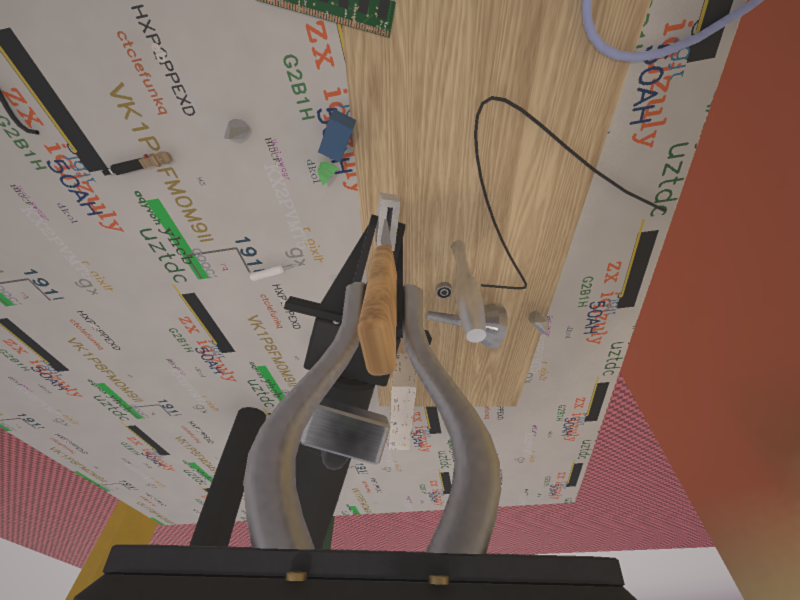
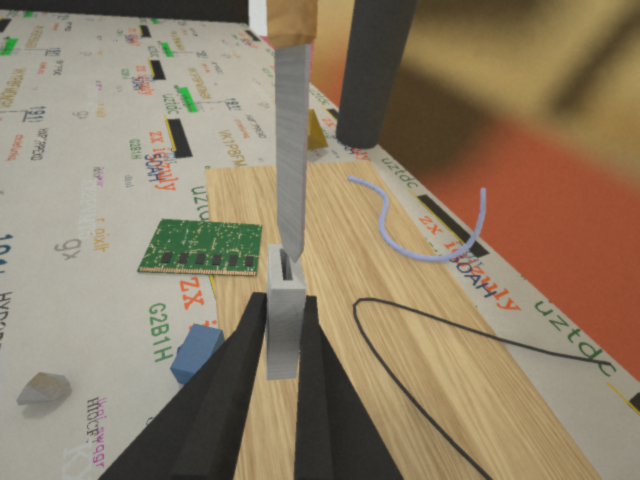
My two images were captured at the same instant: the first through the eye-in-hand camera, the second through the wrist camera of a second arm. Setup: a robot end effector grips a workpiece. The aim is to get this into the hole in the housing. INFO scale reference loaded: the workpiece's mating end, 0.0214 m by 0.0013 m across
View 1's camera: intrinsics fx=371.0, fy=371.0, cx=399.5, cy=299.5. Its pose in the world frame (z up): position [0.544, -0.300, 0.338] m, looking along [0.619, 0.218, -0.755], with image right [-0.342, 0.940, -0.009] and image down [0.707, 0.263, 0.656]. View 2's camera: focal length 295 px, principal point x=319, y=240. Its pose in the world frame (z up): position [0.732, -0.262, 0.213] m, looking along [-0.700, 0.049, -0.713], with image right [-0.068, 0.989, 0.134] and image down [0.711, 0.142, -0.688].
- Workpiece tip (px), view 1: x=389, y=233
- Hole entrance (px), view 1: x=388, y=225
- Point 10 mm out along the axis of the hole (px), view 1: x=388, y=228
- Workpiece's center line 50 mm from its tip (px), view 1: x=386, y=254
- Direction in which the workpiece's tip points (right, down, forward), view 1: [0.00, -0.38, 0.92]
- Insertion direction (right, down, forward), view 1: [-0.07, -0.36, 0.93]
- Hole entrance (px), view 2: x=285, y=262
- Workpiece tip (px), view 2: x=289, y=255
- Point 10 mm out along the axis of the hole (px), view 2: x=287, y=239
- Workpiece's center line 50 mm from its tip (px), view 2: x=290, y=104
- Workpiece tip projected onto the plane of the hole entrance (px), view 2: x=288, y=268
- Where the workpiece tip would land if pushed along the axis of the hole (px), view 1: x=388, y=231
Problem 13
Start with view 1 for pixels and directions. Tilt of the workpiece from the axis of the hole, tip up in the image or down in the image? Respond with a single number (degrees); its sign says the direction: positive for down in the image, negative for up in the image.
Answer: -1
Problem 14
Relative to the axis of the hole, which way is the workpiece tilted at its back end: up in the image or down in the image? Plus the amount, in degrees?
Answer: Down, 1°
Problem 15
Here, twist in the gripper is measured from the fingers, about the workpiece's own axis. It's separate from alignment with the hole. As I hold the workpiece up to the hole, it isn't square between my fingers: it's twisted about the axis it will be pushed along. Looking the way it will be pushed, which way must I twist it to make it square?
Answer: Clockwise
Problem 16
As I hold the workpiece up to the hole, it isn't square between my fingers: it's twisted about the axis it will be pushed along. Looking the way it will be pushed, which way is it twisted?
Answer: Counterclockwise
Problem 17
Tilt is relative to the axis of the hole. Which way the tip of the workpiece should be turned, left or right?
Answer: It should be turned to the left.
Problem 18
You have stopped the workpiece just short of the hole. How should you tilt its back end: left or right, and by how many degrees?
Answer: Right, 4°
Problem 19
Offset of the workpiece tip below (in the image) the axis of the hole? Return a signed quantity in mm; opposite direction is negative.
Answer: 4
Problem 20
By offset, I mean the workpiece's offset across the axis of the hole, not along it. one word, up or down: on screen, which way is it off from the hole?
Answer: down
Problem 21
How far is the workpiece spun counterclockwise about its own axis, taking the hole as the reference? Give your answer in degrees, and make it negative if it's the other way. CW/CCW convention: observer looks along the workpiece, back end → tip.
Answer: 17
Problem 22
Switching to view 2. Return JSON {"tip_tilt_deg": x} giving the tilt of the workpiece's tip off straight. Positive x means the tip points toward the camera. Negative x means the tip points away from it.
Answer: {"tip_tilt_deg": -2}
